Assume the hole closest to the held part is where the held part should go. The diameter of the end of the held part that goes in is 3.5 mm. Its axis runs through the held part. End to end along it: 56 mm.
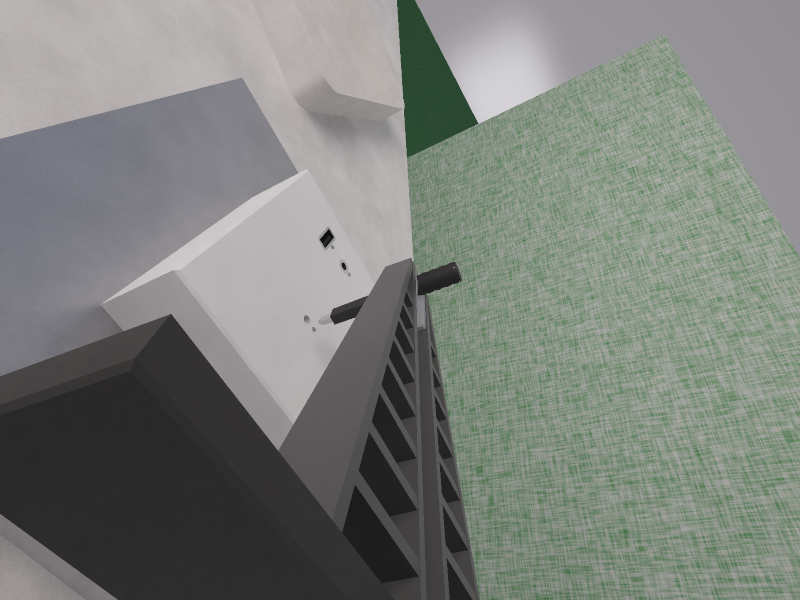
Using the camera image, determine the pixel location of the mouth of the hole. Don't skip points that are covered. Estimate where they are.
[307, 320]
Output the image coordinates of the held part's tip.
[319, 321]
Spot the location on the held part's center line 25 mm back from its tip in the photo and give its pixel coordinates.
[378, 300]
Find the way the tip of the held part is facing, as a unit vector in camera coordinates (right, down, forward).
[-0.92, 0.33, 0.23]
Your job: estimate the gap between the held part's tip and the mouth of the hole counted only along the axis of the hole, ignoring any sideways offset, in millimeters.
8.0
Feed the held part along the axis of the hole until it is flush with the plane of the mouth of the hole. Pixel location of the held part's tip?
[302, 327]
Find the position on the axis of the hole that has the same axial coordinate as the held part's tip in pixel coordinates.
[323, 314]
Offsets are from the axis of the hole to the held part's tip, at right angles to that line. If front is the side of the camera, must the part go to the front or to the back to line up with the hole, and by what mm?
To the back, 4.3 mm.
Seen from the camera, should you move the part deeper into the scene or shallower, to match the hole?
Deeper
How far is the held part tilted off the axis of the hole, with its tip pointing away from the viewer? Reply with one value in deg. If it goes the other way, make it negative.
-11
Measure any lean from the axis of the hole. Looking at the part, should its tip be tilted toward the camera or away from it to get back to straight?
away
